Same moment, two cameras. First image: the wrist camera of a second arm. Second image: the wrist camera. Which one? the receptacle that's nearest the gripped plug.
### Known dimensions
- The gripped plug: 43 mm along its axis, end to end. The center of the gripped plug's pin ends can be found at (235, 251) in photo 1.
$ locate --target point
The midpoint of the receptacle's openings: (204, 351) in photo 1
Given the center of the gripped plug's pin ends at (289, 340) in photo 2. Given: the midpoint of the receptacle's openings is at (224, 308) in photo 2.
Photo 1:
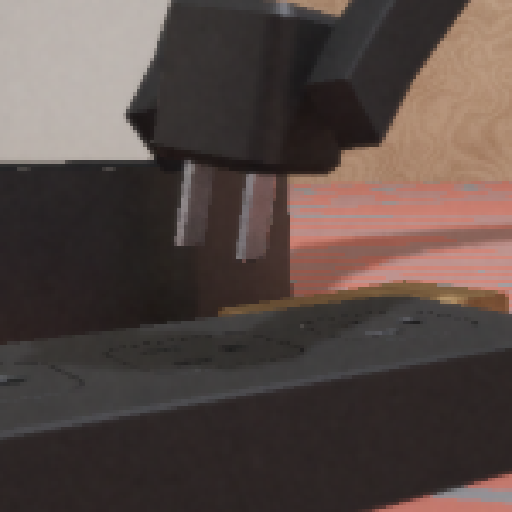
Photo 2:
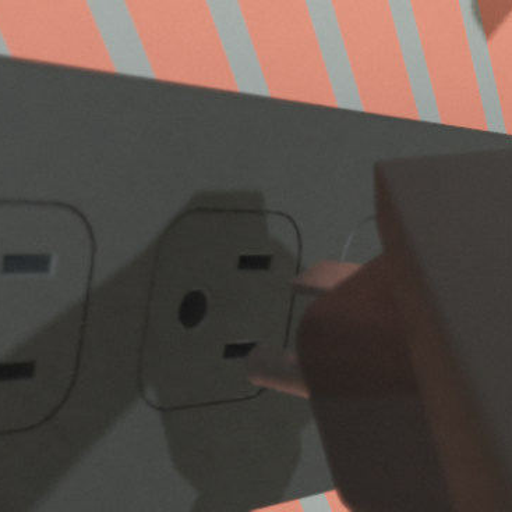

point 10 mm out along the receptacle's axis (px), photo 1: (203, 293)
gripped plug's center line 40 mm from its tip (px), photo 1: (265, 25)
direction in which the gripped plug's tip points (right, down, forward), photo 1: [-0.14, 0.99, 0.04]
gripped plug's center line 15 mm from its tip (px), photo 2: (382, 359)
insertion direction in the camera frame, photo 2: [-0.72, -0.17, 0.68]
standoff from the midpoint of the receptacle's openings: 16.9 mm
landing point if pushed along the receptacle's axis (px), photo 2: (192, 306)
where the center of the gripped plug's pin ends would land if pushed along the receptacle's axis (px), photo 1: (238, 347)
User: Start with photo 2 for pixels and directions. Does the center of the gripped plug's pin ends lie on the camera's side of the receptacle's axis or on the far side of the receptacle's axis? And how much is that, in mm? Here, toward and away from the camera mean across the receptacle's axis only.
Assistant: camera's side, 6.3 mm
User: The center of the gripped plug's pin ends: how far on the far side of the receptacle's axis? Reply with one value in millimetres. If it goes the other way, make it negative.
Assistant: -6.3
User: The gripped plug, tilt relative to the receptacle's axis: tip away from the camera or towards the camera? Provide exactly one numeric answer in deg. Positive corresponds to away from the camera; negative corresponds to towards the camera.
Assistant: 7.8
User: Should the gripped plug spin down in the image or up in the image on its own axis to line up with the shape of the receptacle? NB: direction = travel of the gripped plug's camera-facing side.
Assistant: up
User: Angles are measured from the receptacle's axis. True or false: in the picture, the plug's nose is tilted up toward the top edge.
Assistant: False
